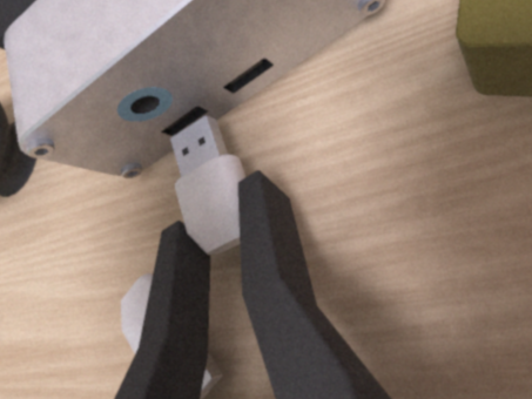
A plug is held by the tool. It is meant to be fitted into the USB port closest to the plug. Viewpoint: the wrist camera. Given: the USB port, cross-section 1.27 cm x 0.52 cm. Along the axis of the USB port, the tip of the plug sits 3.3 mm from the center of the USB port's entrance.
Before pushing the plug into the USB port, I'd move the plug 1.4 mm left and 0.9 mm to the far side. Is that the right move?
No. Tilt the plug's rear end 3° right and 2° to the near side, pivoting on its tip. Then make that move, and slide it straight in.
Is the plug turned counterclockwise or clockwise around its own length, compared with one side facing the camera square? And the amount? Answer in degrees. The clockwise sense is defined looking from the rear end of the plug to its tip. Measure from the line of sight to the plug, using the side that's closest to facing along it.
31° counterclockwise
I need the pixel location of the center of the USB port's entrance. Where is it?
(184, 121)
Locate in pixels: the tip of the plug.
(192, 128)
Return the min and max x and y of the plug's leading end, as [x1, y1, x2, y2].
[169, 114, 216, 141]
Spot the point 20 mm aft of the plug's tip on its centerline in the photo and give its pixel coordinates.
(215, 201)
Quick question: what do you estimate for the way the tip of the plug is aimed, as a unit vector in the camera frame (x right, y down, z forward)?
[-0.30, -0.84, 0.46]
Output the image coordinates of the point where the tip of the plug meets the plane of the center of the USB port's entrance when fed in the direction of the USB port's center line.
(189, 118)
